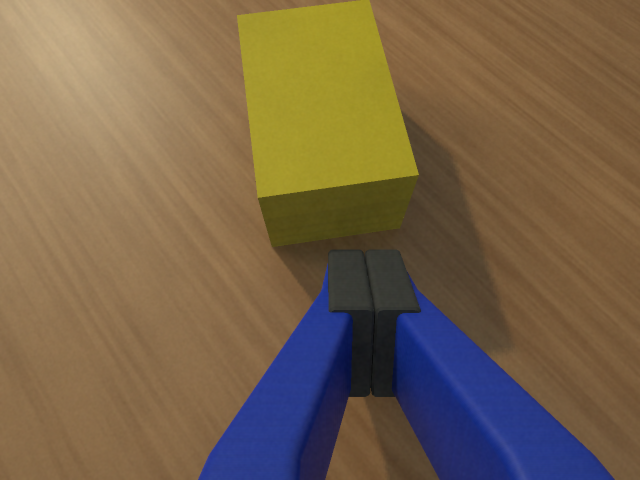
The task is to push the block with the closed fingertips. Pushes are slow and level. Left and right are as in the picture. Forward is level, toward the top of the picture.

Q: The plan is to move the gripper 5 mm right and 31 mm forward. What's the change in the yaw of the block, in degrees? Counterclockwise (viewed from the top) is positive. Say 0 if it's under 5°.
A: 9
